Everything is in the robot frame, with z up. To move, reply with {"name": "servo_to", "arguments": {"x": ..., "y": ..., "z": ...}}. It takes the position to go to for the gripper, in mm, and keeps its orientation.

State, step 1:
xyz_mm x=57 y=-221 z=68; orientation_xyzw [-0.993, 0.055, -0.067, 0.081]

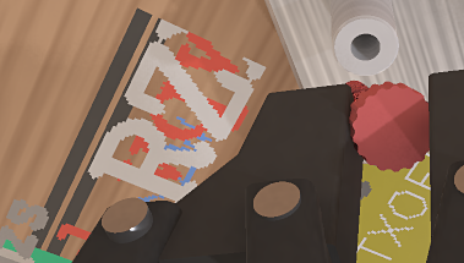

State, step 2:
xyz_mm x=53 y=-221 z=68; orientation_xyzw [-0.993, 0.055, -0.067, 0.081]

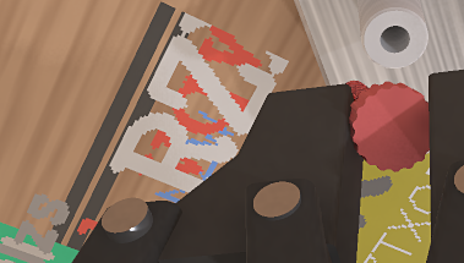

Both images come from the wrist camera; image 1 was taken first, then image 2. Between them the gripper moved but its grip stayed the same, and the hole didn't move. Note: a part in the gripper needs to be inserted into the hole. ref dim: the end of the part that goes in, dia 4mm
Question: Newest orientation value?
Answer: [-0.993, 0.055, -0.067, 0.081]

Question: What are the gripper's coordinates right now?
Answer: x=53 y=-221 z=68

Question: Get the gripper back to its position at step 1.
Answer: {"name": "servo_to", "arguments": {"x": 57, "y": -221, "z": 68}}

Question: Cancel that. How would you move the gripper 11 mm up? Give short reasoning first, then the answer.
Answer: Now at x=53 y=-221 z=68
Move by x=0 y=0 z=11
x: 53 + 0 = 53
y: -221 + 0 = -221
z: 68 + 11 = 79
Answer: {"name": "servo_to", "arguments": {"x": 53, "y": -221, "z": 79}}
